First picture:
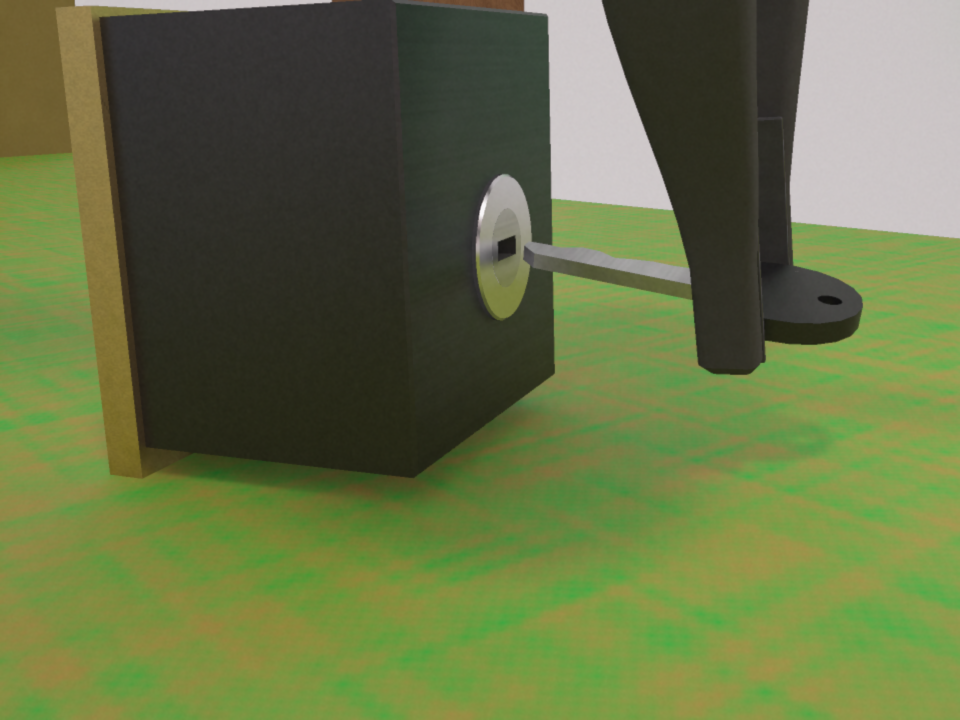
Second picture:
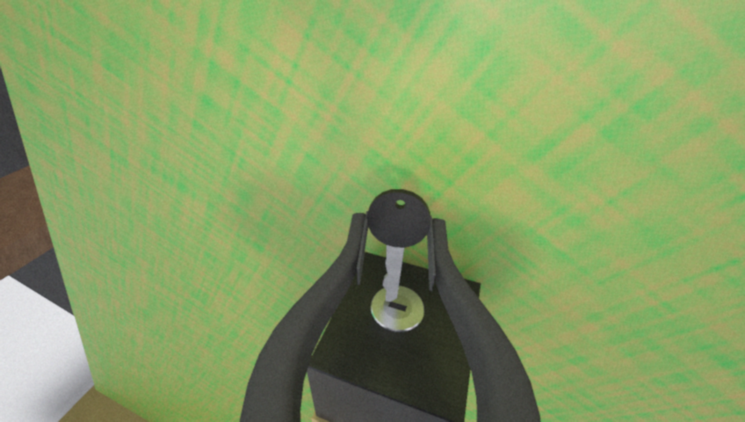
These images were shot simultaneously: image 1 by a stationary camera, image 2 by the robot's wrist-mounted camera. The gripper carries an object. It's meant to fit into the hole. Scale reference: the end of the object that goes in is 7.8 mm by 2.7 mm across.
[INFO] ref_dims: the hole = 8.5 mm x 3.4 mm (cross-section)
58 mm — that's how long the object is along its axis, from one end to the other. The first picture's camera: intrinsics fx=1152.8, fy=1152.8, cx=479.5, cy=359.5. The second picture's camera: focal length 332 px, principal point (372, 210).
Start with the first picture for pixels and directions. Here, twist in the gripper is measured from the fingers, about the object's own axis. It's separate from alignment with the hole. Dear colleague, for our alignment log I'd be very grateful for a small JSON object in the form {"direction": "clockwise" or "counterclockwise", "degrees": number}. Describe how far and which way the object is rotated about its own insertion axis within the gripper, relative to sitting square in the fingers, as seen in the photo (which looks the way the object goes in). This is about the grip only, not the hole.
{"direction": "clockwise", "degrees": 4.7}
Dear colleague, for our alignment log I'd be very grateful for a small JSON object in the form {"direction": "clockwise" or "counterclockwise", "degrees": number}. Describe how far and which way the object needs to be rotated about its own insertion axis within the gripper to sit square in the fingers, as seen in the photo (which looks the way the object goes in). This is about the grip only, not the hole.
{"direction": "counterclockwise", "degrees": 4.7}
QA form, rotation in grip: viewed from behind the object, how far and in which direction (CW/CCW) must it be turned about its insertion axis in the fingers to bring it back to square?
4.7° CCW
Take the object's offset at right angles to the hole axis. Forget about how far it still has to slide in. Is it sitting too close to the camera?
No
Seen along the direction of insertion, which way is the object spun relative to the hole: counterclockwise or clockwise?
It's spun counterclockwise.
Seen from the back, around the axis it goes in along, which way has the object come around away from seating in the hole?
Counterclockwise
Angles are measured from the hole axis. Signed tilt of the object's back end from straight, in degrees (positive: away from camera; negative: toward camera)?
+1.9°
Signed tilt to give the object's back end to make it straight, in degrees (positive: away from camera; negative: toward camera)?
-1.9°
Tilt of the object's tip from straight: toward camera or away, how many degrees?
Toward, 1.9°
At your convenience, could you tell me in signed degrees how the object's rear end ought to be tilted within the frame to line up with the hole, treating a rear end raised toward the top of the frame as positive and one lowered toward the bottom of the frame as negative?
+9.0°
